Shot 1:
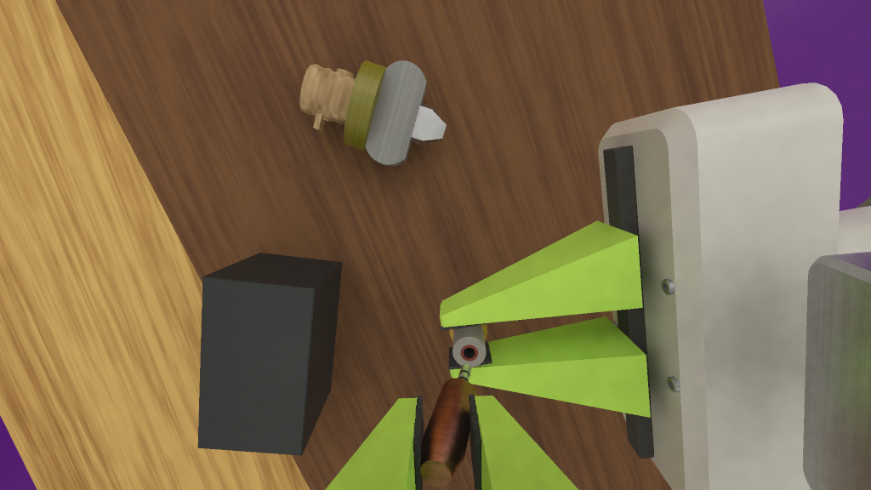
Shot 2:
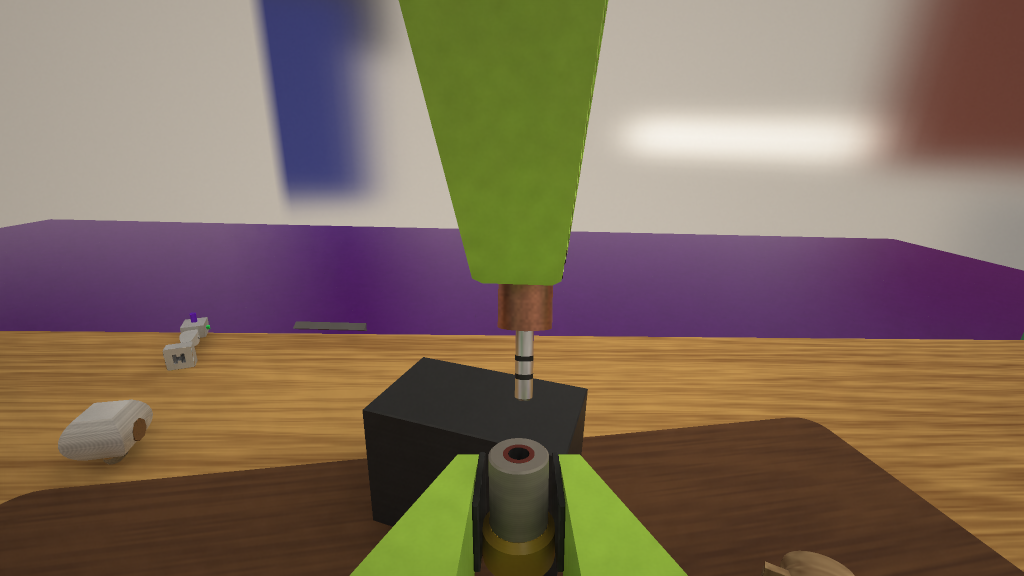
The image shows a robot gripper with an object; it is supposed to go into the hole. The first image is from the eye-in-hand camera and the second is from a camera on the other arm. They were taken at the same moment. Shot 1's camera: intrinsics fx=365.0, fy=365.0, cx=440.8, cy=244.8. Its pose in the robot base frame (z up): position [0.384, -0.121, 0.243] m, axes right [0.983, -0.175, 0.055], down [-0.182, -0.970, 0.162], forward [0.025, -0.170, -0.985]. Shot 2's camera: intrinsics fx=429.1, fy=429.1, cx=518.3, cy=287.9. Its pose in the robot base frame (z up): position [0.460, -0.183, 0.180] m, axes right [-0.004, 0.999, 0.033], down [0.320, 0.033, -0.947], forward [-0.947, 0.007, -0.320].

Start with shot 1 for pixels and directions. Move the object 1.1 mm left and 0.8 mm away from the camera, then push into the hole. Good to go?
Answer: Not yet. That move goes the wrong way. Tilt the object's back end 10° right, pivoting on its tip. Move the object 1.1 mm right and 0.8 mm away from the camera. Then guide it straight in.
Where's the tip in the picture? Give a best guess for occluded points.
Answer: (466, 367)
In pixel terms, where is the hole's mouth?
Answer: (469, 353)
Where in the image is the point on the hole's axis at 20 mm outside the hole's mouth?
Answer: (470, 386)
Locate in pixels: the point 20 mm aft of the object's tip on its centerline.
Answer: (455, 407)
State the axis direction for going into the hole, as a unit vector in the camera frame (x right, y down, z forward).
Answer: [0.05, -0.21, 0.98]
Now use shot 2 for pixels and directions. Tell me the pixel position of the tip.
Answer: (523, 399)
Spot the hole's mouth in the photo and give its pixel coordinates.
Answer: (518, 453)
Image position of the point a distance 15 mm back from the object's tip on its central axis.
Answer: (525, 322)
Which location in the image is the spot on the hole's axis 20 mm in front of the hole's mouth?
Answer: (518, 357)
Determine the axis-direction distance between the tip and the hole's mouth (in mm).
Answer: 11.1
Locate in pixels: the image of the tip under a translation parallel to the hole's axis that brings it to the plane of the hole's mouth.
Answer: (523, 450)
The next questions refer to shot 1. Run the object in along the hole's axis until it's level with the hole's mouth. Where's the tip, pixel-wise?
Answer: (466, 350)
